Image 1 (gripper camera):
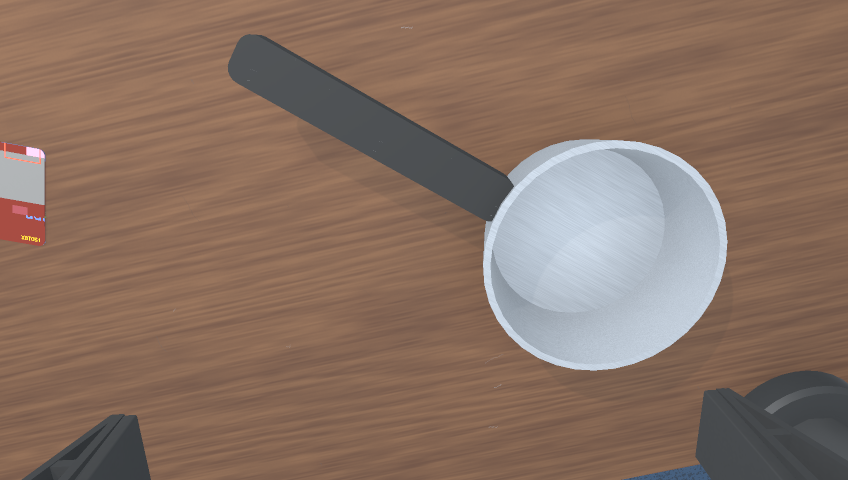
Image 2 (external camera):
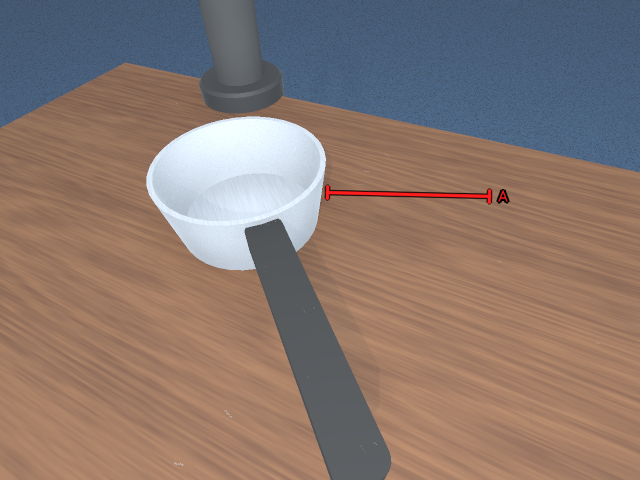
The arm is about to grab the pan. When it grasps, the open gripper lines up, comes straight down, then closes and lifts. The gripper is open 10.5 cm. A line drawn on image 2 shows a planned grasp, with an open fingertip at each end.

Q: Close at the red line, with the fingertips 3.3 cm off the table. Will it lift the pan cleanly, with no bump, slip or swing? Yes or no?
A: No

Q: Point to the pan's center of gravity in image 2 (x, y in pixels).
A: (250, 207)
